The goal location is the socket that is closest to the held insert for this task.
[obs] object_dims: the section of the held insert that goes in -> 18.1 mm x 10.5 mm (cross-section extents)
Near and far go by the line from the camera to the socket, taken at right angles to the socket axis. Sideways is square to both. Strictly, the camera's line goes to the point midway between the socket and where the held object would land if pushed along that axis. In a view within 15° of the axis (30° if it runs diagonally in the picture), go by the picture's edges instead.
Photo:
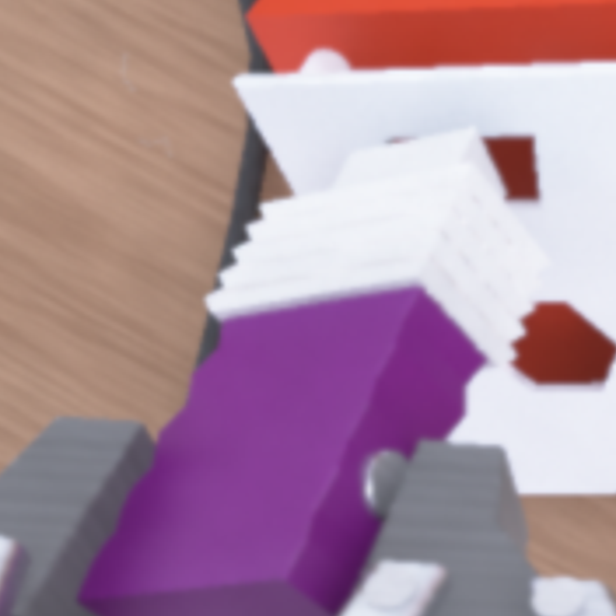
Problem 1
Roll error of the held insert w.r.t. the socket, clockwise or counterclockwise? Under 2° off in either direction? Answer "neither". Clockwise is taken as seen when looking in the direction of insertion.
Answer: counterclockwise

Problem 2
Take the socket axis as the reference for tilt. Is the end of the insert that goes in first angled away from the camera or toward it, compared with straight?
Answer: toward

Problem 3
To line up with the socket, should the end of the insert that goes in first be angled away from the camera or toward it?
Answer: away
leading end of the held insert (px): x=439, y=169
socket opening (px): x=474, y=173
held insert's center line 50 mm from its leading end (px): x=277, y=505
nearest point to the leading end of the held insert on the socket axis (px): x=470, y=182
